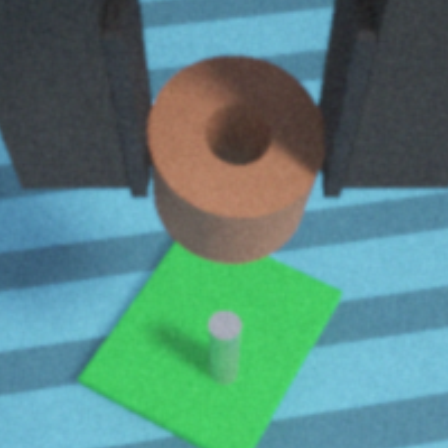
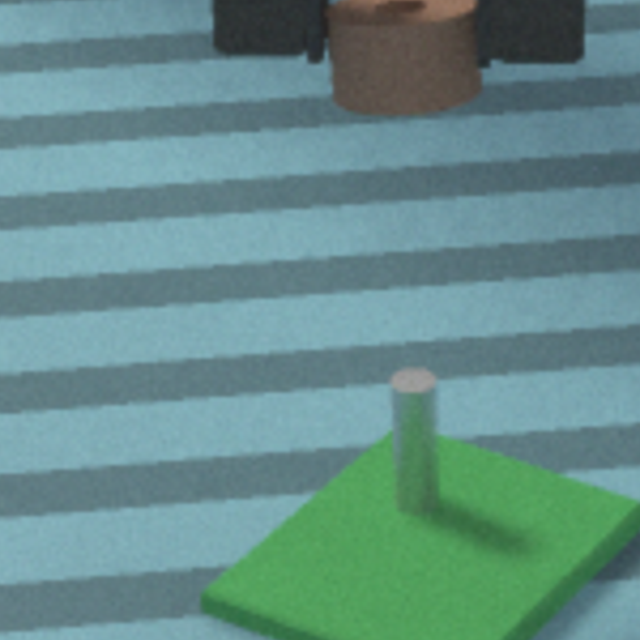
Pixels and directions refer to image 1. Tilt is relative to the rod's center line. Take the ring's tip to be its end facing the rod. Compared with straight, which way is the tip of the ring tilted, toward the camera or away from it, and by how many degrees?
Away from the camera, 11°
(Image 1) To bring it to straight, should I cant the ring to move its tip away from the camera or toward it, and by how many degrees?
Tip toward the camera, 11°
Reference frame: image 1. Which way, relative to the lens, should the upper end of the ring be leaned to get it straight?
Away from the lens
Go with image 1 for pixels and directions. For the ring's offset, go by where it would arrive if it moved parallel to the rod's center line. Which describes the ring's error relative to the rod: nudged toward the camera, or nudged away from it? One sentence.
It's nudged toward the camera.
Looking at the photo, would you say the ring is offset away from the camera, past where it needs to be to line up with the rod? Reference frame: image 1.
No
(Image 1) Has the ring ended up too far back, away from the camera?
No
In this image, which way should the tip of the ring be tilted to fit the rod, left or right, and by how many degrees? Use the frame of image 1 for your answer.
Right, 4 degrees
